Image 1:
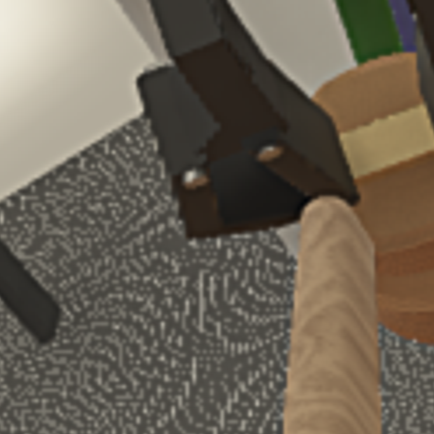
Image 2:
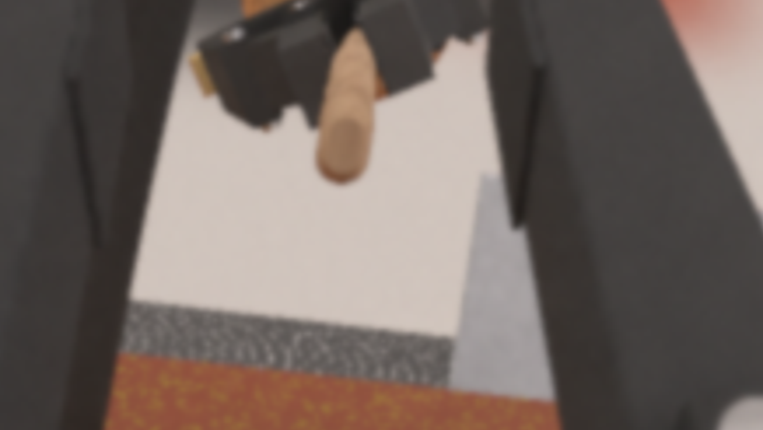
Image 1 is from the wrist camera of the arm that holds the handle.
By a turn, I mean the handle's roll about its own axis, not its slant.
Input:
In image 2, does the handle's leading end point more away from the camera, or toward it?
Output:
Toward
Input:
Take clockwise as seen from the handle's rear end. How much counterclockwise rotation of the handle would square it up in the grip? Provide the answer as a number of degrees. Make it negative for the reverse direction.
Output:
-32
